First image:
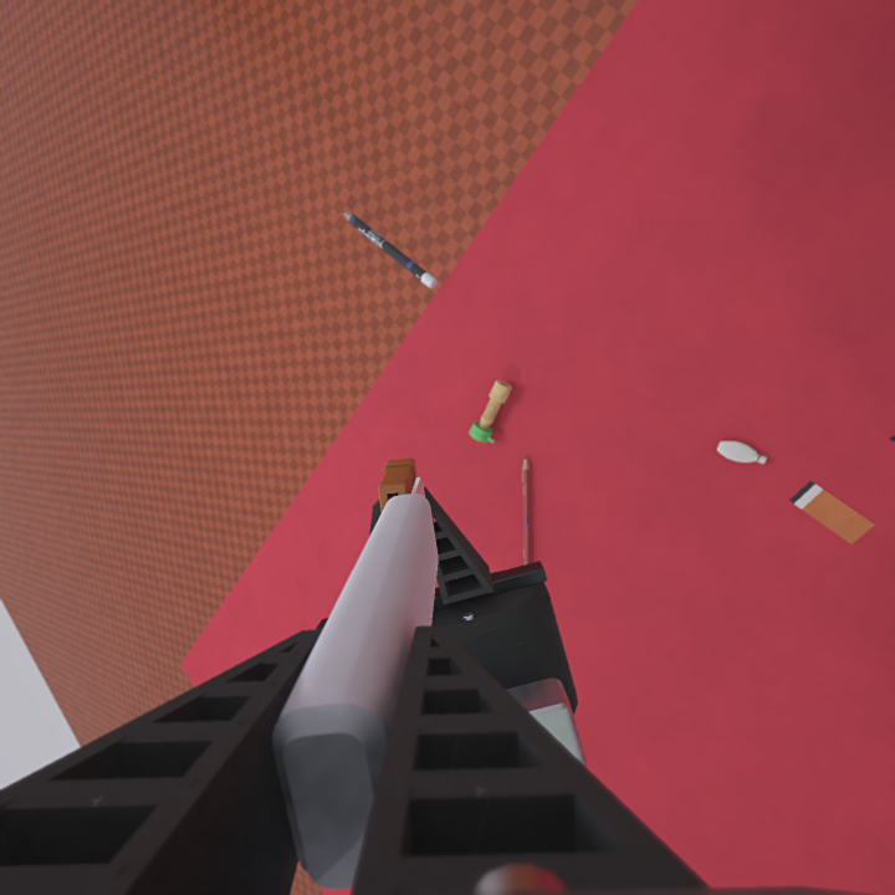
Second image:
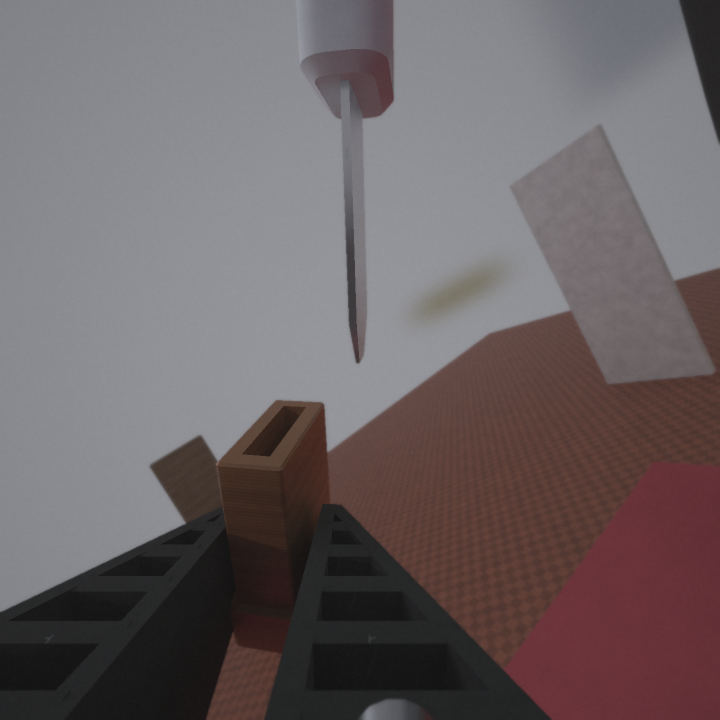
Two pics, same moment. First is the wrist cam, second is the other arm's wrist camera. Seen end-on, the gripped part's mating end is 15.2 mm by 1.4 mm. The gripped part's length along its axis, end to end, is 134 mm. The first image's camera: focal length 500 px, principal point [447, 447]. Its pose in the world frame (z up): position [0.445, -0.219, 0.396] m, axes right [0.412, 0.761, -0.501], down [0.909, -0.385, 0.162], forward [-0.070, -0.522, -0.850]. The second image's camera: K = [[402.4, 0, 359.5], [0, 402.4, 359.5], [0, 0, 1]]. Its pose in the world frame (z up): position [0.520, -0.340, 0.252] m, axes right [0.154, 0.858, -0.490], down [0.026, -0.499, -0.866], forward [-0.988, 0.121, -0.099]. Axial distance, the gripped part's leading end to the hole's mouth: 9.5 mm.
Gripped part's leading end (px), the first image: [423, 491]
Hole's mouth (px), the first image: [395, 515]
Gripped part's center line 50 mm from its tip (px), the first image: [410, 539]
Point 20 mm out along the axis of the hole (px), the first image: [389, 535]
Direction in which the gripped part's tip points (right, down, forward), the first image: [0.02, -0.18, 0.98]
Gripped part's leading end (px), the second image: [360, 358]
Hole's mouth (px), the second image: [277, 428]
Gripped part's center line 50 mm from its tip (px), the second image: [351, 60]
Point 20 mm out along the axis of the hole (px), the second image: [266, 317]
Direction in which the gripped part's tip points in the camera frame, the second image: [0.03, 0.97, 0.25]
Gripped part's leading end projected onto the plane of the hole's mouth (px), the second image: [361, 404]
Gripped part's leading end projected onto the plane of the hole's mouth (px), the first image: [424, 484]
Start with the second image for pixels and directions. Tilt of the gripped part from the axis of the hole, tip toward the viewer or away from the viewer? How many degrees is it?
Toward, 3°
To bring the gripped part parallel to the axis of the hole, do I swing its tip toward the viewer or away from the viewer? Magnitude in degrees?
Away, 3°
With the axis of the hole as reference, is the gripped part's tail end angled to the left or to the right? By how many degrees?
0°
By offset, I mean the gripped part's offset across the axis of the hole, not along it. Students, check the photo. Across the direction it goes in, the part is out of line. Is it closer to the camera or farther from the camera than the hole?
Farther
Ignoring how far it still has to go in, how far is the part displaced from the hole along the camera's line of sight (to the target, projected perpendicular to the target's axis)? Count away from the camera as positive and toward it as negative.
+7.6 mm
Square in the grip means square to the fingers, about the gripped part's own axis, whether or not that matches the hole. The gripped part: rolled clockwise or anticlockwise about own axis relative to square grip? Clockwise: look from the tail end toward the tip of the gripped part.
Anticlockwise
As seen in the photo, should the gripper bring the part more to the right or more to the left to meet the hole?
It should bring it more to the left.
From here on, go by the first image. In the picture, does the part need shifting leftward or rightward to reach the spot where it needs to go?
It needs shifting leftward.
